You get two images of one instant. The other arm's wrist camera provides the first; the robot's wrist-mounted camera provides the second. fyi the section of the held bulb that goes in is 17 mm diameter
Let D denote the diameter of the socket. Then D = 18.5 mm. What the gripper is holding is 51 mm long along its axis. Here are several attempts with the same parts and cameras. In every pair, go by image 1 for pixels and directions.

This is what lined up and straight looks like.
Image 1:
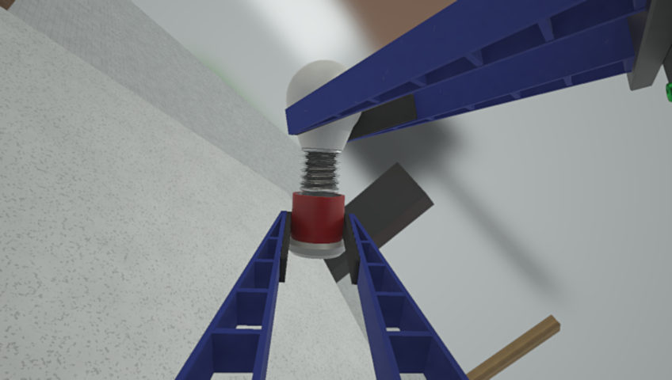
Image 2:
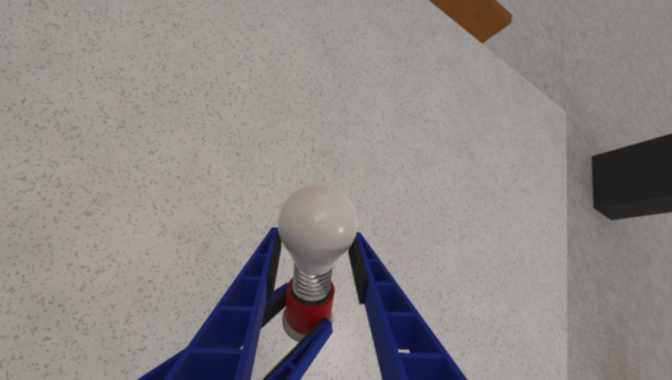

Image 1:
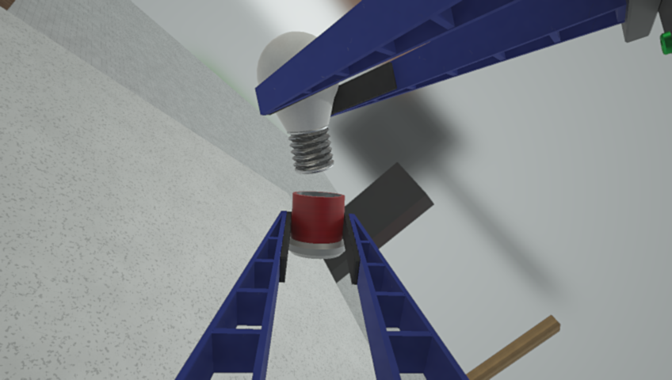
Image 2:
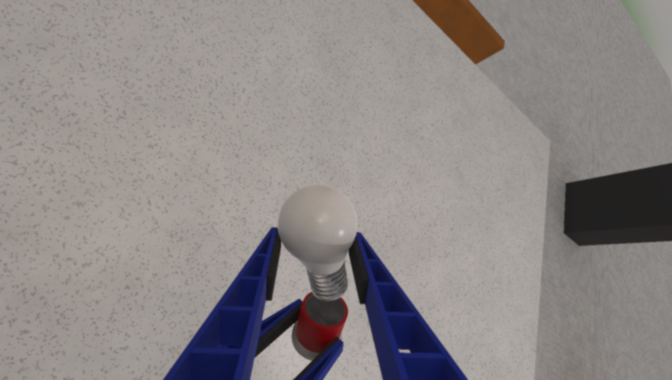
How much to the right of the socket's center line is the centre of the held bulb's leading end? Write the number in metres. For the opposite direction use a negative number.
-0.0024
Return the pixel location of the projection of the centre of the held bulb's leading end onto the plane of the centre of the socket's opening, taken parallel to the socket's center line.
(313, 193)
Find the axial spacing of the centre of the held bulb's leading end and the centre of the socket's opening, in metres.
0.0105 m

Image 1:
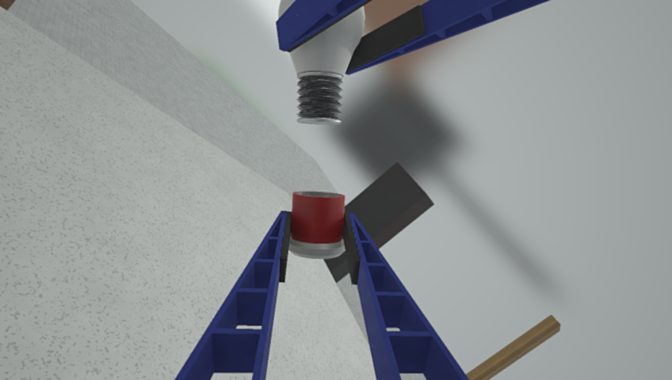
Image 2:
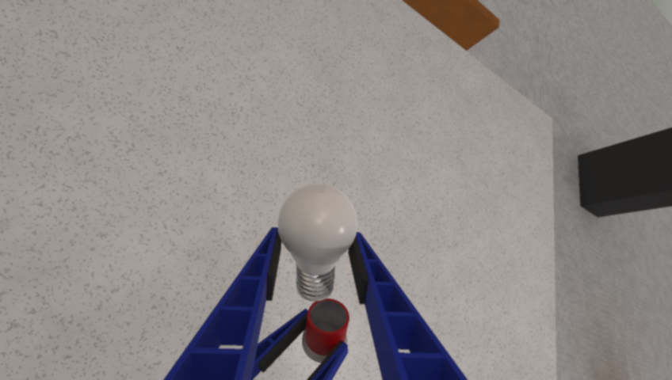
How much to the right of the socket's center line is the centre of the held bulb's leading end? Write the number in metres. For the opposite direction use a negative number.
-0.0017
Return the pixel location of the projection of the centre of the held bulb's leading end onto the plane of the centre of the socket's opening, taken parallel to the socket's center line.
(314, 196)
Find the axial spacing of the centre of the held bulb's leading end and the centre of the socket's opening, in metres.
0.0274 m
